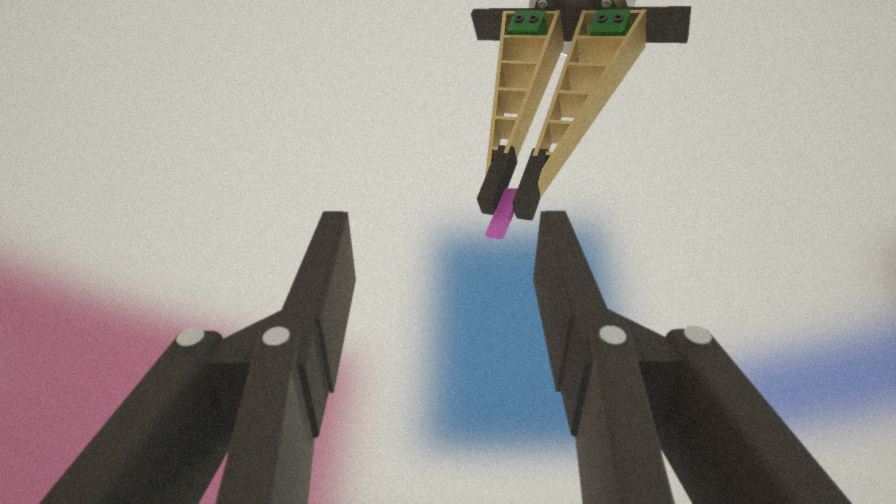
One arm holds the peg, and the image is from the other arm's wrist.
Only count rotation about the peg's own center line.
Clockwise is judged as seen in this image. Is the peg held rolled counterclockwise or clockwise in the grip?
Counterclockwise
